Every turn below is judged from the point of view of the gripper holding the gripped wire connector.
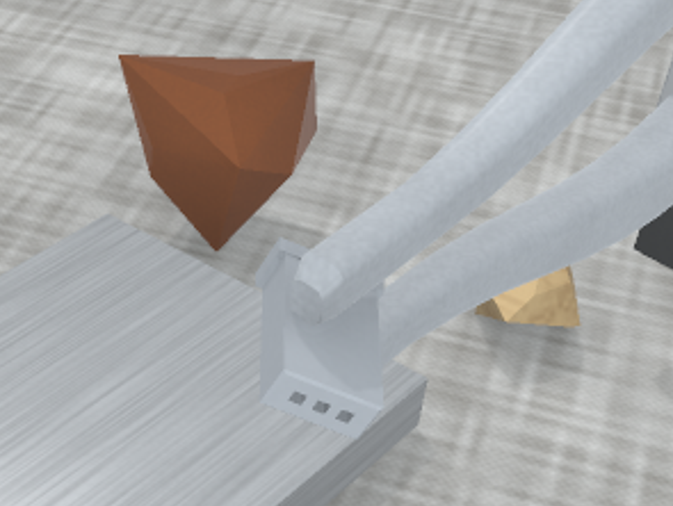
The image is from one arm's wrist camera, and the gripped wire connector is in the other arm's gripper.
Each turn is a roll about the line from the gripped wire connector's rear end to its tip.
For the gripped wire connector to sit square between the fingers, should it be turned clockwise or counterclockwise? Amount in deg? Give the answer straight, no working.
clockwise, 22 deg
